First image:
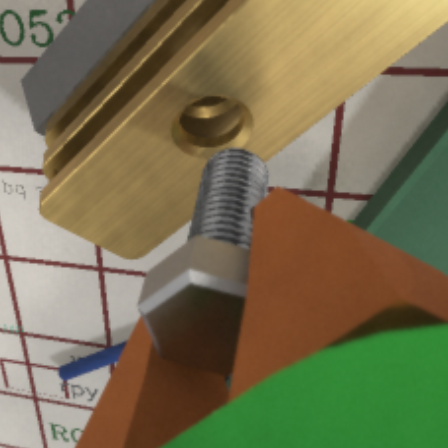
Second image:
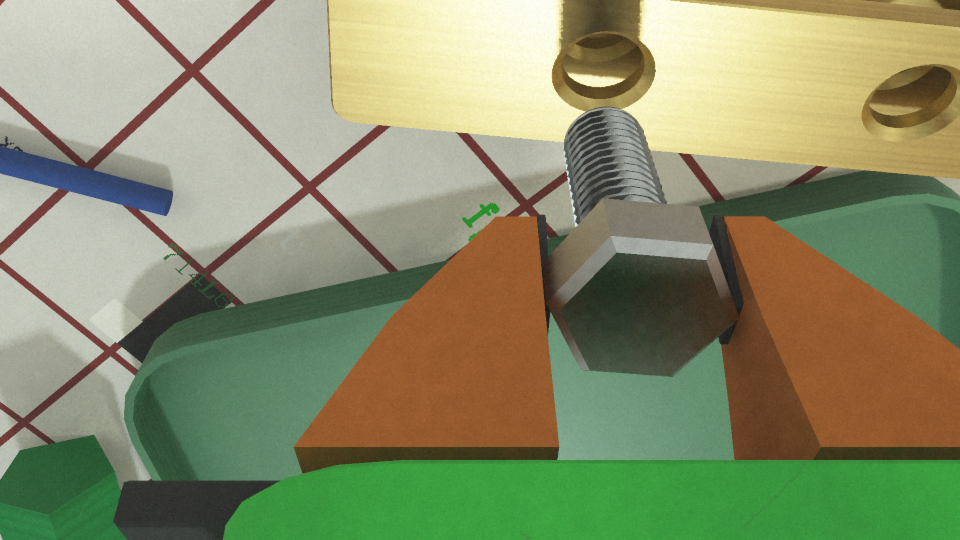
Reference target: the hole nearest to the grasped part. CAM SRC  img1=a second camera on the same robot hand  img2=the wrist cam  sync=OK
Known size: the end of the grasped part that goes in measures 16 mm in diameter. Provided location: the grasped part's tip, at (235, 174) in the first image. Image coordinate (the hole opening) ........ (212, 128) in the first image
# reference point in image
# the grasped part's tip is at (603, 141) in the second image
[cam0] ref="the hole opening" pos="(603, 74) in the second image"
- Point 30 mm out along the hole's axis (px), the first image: (223, 216)
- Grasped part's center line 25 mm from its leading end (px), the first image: (225, 237)
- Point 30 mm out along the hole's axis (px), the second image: (612, 184)
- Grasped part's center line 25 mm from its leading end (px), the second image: (619, 210)
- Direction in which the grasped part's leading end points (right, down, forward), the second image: [0.00, -0.59, 0.81]
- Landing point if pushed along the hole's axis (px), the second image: (599, 97)
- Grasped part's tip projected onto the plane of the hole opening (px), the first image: (230, 138)
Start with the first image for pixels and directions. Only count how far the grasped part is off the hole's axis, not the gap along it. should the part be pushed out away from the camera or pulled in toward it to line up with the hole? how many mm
pulled in toward the camera, 4 mm
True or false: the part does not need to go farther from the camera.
True
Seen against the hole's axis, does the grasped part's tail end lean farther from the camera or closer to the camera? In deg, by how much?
13 degrees closer
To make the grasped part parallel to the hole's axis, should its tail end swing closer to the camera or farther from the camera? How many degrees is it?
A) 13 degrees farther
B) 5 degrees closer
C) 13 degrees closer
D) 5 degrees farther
A
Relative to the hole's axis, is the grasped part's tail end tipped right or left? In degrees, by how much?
10 degrees left
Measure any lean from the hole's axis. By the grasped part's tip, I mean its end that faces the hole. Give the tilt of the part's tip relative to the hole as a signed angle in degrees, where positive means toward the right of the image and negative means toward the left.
+10°
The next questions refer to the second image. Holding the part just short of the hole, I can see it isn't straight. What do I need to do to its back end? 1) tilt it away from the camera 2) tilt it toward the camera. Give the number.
1
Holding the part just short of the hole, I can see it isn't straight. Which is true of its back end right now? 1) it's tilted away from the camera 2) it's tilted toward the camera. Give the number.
2
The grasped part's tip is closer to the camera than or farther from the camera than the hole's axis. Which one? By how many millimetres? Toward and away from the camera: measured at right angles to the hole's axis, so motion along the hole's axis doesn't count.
6 mm farther
